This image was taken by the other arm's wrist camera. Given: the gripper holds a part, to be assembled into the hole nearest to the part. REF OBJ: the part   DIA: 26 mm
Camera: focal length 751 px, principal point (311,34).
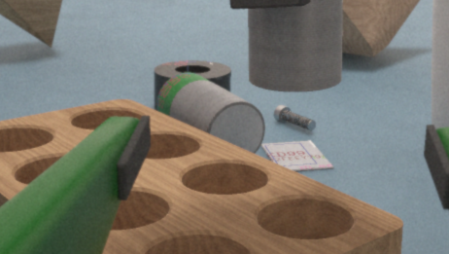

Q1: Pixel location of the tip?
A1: (295,80)

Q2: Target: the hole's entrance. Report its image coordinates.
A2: (305,215)

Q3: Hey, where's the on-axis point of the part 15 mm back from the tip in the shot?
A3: (295,27)

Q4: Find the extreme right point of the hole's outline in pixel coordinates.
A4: (353,217)

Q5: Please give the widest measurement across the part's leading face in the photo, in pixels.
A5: 93 px

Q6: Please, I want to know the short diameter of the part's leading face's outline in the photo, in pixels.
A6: 24 px

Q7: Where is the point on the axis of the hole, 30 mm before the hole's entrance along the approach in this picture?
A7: (309,111)

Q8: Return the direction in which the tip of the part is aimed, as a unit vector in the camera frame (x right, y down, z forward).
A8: [-0.01, 0.98, 0.20]

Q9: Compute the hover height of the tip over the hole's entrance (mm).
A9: 36.4 mm

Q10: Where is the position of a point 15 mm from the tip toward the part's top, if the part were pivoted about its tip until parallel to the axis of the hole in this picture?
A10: (297,27)

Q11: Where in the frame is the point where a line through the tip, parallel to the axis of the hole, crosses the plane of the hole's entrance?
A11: (290,202)

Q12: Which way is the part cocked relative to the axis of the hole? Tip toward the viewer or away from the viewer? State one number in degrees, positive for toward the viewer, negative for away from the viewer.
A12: 0

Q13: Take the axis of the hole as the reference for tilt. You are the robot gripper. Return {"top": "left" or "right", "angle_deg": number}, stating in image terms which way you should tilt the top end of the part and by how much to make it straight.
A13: {"top": "right", "angle_deg": 2}

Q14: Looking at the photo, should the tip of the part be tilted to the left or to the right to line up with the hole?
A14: To the left.

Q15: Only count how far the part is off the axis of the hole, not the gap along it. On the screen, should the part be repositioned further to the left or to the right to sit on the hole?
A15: It should be repositioned further to the right.

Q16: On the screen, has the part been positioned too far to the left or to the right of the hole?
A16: It has been positioned too far to the left.

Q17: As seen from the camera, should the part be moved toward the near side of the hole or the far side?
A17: near

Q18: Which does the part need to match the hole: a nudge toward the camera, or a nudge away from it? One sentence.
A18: It needs a nudge toward the camera.
